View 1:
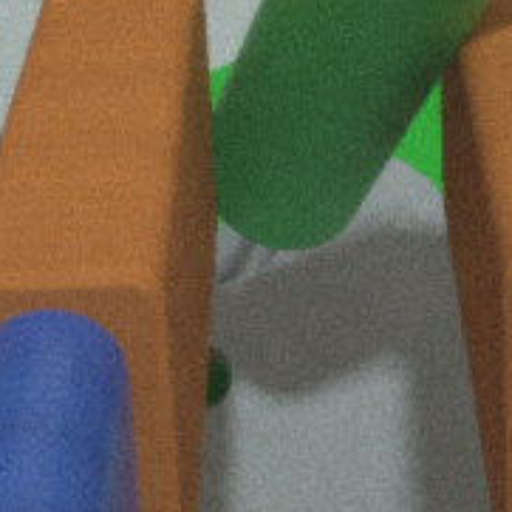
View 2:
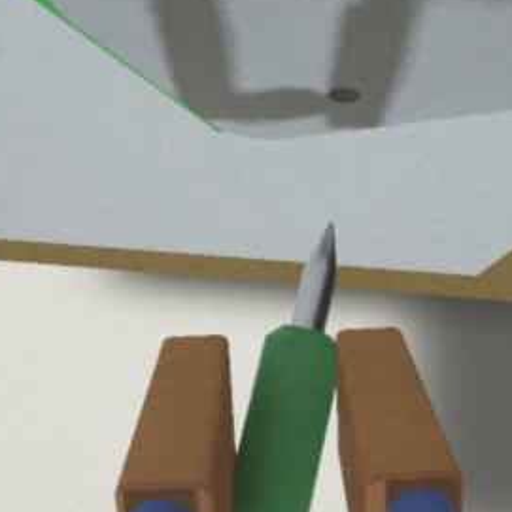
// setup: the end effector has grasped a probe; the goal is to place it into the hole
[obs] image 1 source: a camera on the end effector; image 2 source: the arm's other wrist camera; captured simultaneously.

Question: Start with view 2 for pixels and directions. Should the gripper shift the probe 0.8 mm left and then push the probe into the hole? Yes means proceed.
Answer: No. That move goes the wrong way. Swing the probe's rear end 9° right, pivoting on its tip. Shift the probe 0.8 mm right. Then guide it straight in.

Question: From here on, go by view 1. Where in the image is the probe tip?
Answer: (223, 277)

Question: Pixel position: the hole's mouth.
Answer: (200, 375)

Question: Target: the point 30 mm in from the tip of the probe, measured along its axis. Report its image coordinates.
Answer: (329, 75)

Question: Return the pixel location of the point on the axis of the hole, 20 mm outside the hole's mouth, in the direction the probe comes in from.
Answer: (212, 280)

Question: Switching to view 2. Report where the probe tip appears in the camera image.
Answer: (331, 223)

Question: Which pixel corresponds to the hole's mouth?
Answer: (344, 95)

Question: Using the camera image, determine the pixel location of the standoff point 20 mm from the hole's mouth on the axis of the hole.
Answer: (337, 219)

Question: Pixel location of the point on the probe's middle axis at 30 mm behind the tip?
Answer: (283, 433)

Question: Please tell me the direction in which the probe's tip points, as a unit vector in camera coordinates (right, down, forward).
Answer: [0.24, -0.93, 0.28]

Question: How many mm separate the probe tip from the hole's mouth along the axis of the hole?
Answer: 20.7 mm

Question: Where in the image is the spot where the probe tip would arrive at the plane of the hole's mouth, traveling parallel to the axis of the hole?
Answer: (338, 95)

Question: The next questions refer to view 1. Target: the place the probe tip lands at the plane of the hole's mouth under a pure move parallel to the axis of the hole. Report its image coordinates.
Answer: (211, 375)

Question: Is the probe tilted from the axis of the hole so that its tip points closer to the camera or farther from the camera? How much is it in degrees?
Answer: closer, 2°

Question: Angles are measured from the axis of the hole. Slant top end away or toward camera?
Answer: toward
